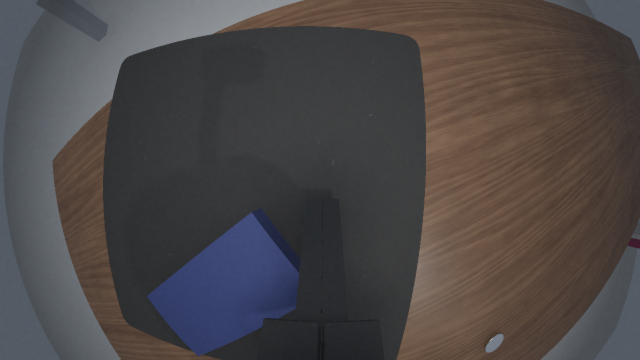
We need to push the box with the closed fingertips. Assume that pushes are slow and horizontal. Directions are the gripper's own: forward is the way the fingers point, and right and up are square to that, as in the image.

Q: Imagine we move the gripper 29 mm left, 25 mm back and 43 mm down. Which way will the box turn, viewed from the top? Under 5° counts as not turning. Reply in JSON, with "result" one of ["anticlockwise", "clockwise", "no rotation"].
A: {"result": "clockwise"}
